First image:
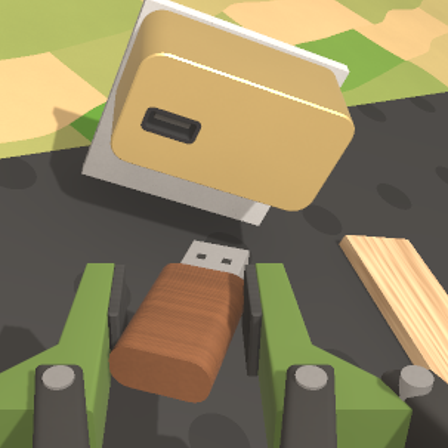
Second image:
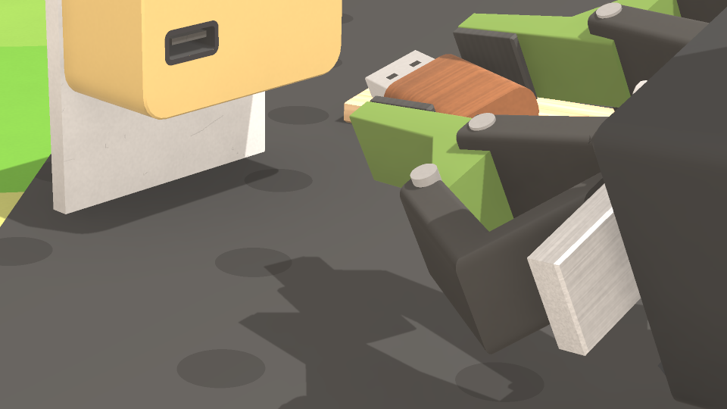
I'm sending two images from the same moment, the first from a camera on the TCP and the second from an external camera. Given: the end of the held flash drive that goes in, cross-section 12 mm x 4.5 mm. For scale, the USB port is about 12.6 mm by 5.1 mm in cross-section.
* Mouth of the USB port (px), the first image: (171, 125)
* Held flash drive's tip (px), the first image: (220, 253)
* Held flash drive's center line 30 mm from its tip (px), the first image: (175, 341)
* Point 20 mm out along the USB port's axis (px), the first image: (171, 171)
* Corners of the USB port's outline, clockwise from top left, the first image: (151, 110), (197, 125), (190, 140), (144, 126)
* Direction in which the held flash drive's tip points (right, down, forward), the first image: [0.30, -0.46, 0.83]
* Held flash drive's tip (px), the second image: (393, 73)
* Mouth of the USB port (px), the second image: (192, 42)
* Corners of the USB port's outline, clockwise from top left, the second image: (169, 36), (214, 25), (214, 49), (169, 60)
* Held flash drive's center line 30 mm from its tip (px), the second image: (471, 111)
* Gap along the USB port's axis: 4.63 cm
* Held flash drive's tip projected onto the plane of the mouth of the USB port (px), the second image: (228, 27)
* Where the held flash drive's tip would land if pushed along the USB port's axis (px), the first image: (210, 133)
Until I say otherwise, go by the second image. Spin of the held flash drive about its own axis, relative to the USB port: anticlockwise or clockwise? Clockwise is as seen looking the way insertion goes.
Anticlockwise
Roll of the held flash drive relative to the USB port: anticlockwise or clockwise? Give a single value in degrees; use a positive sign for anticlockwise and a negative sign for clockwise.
21
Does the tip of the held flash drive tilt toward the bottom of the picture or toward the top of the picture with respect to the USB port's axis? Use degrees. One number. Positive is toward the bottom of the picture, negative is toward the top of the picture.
-6
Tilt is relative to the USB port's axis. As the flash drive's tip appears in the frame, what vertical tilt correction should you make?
Tip tilted down
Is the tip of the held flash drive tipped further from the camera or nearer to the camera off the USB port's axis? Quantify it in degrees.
Further, 20 deg
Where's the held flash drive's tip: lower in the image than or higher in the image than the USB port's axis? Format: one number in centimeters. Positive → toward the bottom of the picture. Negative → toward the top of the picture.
-0.51
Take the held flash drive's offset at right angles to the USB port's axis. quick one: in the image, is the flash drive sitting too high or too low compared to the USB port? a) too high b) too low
a
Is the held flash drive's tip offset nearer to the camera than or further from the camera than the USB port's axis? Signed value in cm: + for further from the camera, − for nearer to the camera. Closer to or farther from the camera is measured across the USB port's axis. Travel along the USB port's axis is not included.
0.90
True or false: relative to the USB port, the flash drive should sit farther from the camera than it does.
False
